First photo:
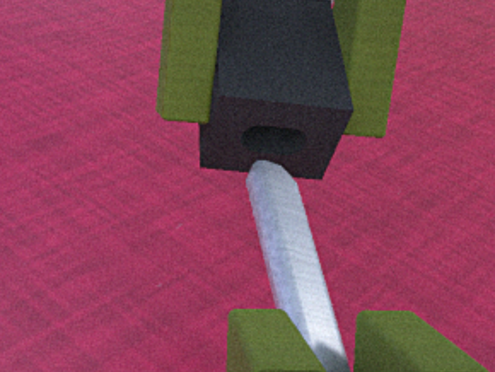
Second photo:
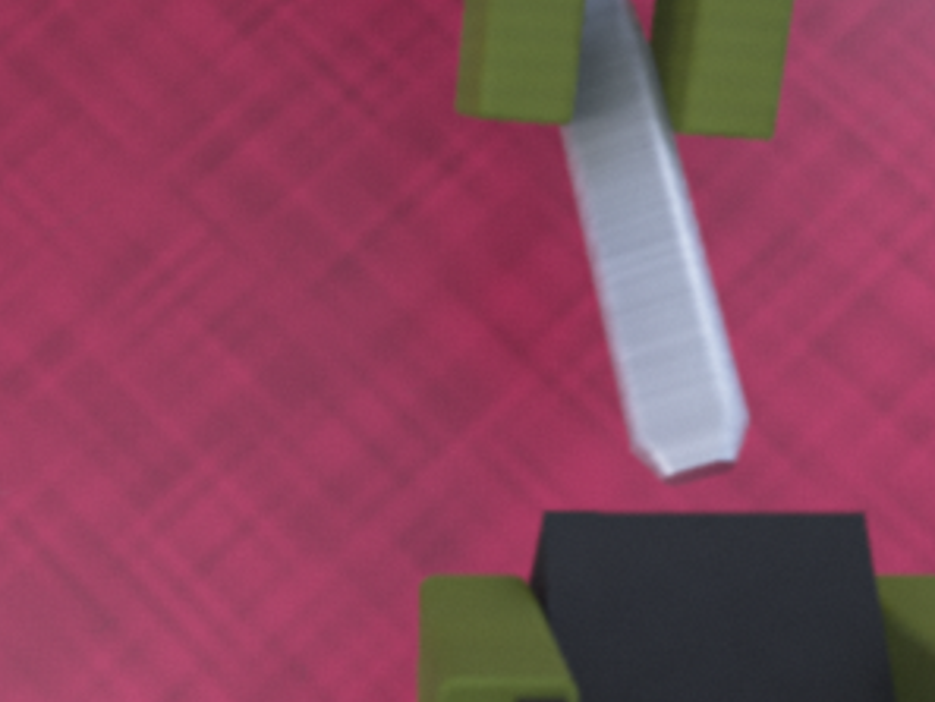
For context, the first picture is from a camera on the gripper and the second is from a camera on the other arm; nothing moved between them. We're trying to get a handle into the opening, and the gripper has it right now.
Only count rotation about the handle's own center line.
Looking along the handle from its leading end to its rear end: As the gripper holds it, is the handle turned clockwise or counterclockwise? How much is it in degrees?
30° counterclockwise
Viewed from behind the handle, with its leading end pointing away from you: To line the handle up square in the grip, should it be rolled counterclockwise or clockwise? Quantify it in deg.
30° counterclockwise
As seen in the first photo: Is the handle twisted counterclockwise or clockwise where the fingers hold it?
Clockwise
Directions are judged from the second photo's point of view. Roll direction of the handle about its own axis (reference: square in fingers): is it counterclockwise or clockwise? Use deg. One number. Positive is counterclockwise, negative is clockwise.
30
